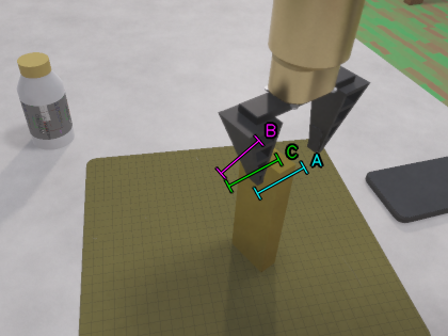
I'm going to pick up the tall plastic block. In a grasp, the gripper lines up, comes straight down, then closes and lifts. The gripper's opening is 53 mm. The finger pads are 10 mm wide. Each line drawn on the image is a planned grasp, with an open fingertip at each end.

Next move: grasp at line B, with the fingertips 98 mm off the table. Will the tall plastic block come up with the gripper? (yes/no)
no
